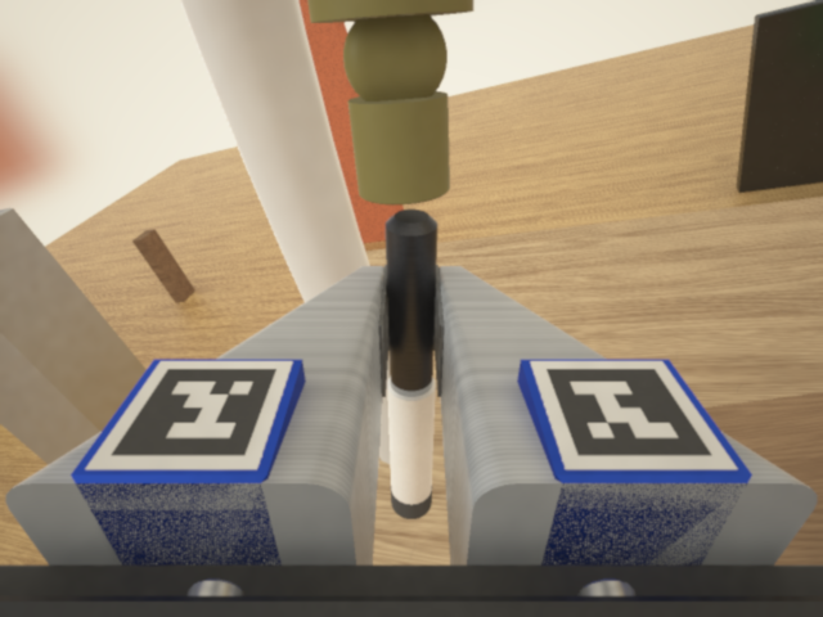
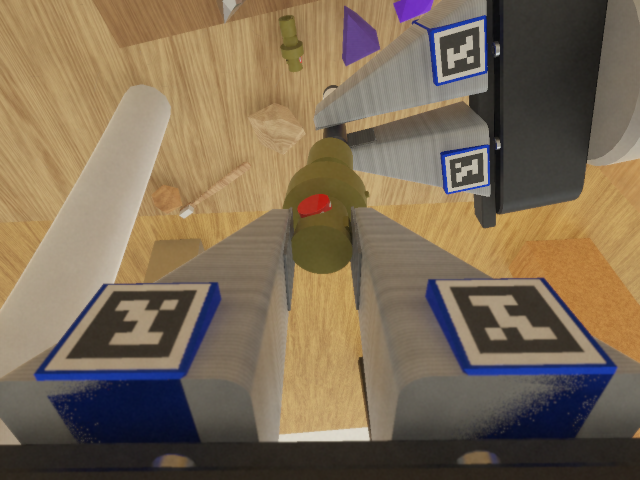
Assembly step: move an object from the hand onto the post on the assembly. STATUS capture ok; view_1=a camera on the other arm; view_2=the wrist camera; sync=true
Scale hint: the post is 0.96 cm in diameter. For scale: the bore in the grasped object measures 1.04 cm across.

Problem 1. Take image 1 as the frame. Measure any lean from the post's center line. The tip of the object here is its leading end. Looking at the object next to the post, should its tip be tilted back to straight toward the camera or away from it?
Its tip should be tilted back away from the camera.
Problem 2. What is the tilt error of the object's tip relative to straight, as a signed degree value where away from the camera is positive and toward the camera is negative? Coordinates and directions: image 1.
-4°
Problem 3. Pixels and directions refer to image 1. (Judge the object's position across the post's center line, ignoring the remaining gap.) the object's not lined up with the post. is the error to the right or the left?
to the left
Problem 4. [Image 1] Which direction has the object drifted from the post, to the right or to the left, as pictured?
It has drifted to the left.
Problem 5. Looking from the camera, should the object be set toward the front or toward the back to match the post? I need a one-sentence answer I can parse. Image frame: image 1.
It should be set toward the front.
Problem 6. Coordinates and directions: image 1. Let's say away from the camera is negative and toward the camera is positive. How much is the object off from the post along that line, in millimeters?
-2.3 mm
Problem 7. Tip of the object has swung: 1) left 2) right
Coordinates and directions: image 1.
2
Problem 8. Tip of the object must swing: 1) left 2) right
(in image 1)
1
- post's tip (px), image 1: (411, 215)
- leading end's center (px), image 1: (404, 191)
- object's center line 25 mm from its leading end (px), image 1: (393, 29)
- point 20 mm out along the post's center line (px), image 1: (411, 95)
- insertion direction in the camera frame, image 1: [0.00, 0.83, 0.56]
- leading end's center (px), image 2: (330, 158)
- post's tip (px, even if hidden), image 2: (335, 150)
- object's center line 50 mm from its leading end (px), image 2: (321, 245)
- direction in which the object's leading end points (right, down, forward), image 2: [0.07, -0.62, 0.78]
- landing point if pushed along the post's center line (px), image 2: (330, 154)
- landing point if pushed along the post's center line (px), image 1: (404, 210)
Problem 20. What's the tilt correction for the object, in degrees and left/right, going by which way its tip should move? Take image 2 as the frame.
3° left
